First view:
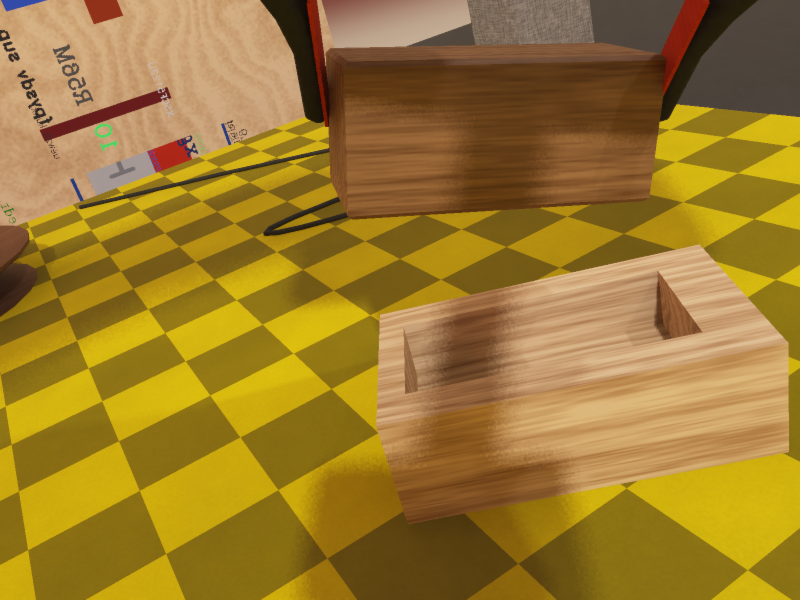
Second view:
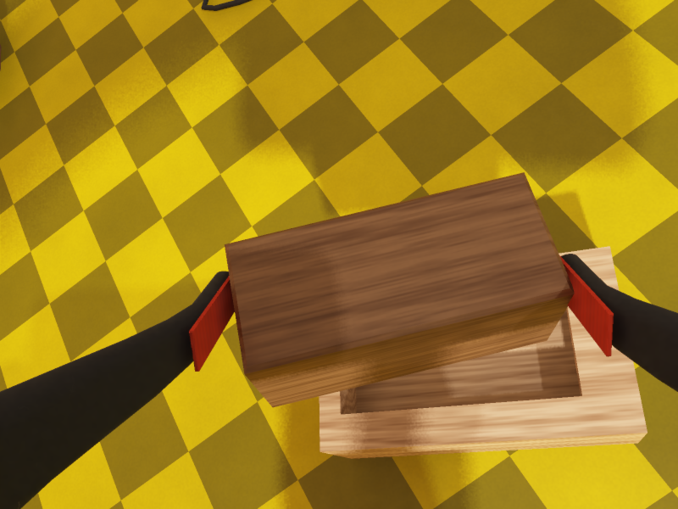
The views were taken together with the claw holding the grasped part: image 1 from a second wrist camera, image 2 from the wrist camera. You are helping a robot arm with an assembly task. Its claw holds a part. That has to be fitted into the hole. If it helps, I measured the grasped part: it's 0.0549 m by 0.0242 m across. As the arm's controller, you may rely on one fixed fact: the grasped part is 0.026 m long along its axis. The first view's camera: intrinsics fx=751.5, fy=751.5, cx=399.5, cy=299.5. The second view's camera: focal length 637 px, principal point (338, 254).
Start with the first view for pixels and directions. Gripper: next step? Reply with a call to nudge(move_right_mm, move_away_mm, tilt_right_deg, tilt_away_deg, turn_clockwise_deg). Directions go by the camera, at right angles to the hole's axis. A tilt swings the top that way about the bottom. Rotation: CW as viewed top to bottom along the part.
nudge(5.6, 0.2, -14, -5, 12)

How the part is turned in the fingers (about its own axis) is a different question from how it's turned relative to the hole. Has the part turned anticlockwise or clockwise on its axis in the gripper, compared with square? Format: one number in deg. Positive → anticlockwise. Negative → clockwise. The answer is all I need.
12

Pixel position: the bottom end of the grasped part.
(483, 193)

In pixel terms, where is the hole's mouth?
(538, 328)

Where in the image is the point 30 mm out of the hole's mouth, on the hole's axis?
(514, 195)

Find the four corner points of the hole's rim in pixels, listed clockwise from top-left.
(403, 326), (658, 270), (702, 332), (405, 394)

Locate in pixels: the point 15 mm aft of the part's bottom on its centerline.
(486, 112)

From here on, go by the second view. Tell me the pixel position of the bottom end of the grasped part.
(394, 318)

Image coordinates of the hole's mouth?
(449, 350)

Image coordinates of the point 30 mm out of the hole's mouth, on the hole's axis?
(423, 318)

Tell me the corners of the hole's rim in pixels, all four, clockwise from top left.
(337, 312), (563, 283), (582, 396), (340, 414)

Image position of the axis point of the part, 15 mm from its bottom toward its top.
(392, 290)

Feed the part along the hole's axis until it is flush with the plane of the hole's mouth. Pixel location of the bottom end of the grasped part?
(427, 352)

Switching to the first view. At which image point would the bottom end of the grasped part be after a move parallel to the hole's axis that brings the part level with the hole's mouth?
(512, 334)

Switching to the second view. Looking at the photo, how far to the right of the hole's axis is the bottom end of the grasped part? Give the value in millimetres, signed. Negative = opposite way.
-6

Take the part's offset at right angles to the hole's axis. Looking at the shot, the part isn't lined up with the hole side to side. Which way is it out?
Left
